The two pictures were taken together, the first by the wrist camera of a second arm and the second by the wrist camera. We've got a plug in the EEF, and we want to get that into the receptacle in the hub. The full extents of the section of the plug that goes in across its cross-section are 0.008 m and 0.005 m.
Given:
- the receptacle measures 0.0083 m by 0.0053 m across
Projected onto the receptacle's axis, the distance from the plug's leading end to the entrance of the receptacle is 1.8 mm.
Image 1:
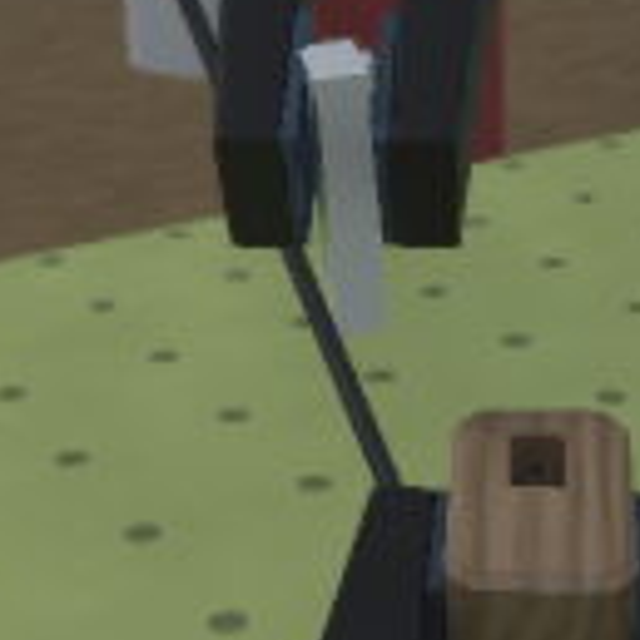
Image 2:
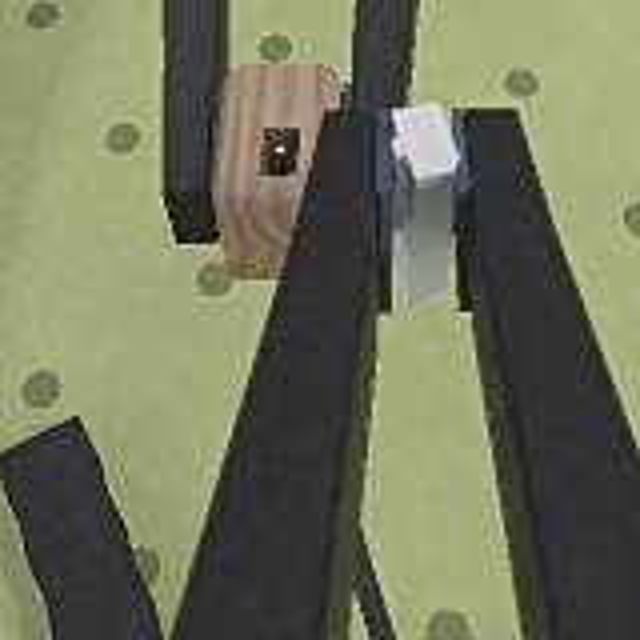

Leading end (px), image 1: (357, 317)
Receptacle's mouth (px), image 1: (536, 459)
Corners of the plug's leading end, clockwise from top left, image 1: (327, 303), (373, 295), (388, 331), (340, 339)
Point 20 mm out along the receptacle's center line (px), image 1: (537, 277)
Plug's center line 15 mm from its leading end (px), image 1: (345, 187)
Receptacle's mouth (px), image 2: (279, 150)
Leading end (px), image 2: (417, 276)
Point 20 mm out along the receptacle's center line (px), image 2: (269, 52)
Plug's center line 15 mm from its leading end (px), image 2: (422, 208)
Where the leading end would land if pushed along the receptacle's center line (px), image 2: (417, 284)
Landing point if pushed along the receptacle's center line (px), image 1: (358, 331)
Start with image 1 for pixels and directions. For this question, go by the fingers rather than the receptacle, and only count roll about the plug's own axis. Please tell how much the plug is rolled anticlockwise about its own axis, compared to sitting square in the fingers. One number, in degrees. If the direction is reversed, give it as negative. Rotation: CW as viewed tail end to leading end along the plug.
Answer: 16
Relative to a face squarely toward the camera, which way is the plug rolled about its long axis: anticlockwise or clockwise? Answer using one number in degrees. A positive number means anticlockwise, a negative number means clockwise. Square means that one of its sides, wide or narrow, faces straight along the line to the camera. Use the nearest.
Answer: 8
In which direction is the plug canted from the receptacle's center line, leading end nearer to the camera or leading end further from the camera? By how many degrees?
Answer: Nearer, 3°
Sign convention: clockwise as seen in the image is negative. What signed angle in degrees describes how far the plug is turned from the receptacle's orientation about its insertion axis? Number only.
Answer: 16
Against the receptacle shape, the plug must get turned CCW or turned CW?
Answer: CW
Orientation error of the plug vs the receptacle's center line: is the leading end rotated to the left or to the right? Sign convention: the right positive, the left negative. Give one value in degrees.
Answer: 3
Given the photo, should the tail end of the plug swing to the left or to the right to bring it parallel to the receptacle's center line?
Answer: Right
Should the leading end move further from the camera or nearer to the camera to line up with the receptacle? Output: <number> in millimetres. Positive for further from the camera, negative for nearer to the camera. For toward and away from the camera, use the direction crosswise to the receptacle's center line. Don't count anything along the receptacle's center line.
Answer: -22.6
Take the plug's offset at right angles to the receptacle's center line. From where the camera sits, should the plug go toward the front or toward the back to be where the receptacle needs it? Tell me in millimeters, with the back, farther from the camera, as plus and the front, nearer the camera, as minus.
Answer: -22.6 mm
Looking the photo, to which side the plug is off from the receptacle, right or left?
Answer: Left
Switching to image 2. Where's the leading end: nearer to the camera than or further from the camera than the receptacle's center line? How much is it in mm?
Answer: Nearer, 22.9 mm
